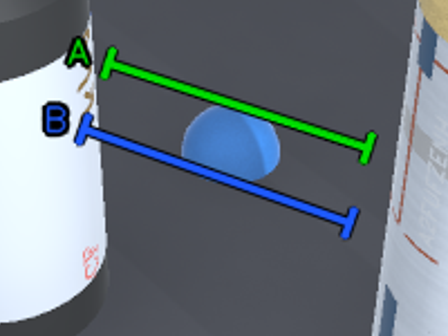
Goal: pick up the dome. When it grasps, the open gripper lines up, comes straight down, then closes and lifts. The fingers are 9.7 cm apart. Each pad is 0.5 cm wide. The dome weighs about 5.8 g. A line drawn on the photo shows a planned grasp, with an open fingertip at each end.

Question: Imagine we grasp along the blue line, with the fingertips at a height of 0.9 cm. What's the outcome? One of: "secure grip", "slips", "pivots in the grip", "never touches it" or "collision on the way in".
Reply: never touches it
